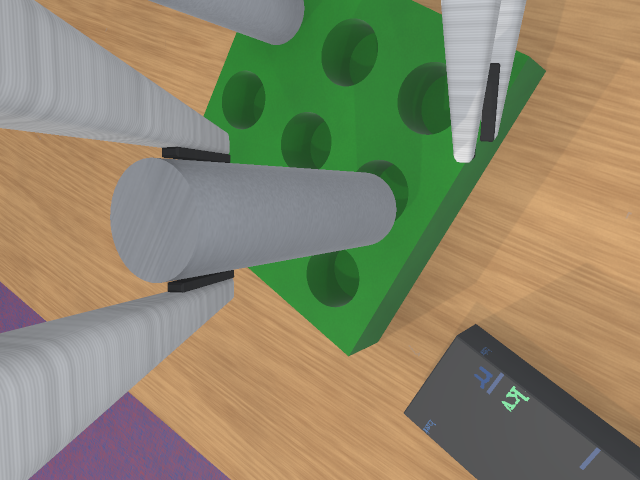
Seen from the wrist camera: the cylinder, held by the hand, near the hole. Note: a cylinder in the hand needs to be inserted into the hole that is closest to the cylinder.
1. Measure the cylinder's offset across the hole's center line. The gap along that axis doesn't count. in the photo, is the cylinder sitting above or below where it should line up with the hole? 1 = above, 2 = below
2

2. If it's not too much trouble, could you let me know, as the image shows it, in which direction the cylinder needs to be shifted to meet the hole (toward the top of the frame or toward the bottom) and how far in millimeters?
Toward the top of the frame, 6.3 mm

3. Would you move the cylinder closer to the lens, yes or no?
No

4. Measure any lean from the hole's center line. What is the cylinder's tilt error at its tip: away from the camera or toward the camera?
The tip is off by 2° away from the camera.

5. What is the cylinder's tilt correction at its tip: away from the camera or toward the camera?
The tip needs 2° toward the camera.

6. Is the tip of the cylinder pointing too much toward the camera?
No
